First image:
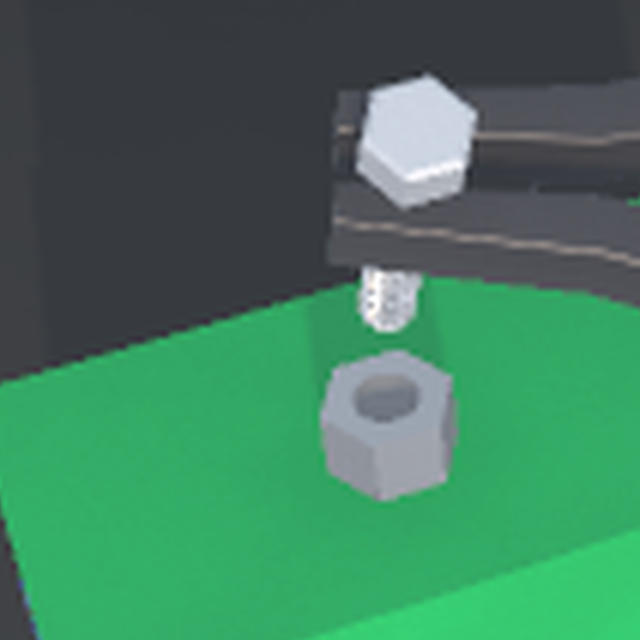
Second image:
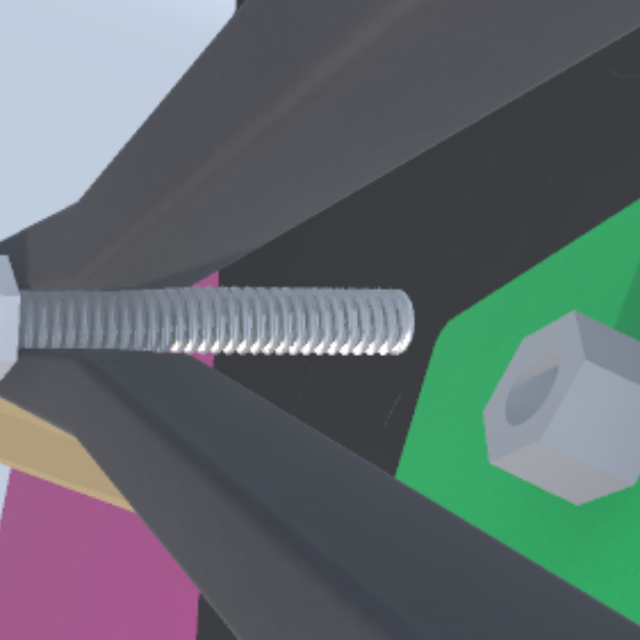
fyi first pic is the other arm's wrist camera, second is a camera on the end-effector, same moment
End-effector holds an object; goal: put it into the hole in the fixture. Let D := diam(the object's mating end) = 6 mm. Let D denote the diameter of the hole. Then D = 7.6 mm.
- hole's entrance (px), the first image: [386, 397]
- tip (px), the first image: [386, 306]
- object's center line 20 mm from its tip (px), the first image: [400, 227]
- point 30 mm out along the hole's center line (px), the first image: [360, 183]
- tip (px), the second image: [398, 321]
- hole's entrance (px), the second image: [531, 387]
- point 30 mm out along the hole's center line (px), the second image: [226, 240]
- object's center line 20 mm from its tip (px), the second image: [182, 319]
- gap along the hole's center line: 13 mm
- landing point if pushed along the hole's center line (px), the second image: [537, 388]
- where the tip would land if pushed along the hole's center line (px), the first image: [397, 397]
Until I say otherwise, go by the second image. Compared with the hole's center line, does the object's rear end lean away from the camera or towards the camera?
towards
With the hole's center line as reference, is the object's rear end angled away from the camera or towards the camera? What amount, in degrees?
15° towards
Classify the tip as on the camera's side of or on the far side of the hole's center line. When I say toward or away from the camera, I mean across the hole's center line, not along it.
camera's side
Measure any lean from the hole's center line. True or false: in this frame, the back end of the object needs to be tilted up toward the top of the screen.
True
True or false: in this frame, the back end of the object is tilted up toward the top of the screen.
False
